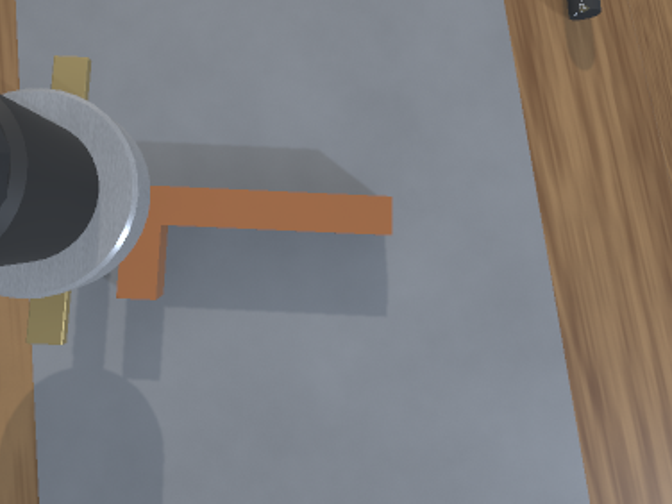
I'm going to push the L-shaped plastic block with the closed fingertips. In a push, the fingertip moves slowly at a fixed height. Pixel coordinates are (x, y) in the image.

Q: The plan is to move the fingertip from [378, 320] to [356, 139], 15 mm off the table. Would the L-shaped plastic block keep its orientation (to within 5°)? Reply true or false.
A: false
